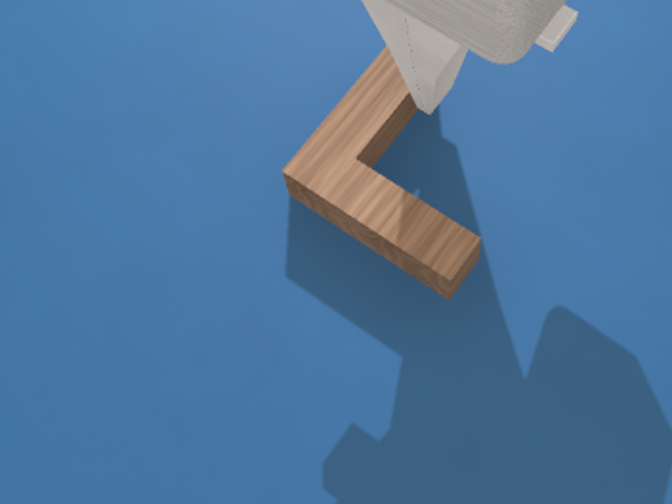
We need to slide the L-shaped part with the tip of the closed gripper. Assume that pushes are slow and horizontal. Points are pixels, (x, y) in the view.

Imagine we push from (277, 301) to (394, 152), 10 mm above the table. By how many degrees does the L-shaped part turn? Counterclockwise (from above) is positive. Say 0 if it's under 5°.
0
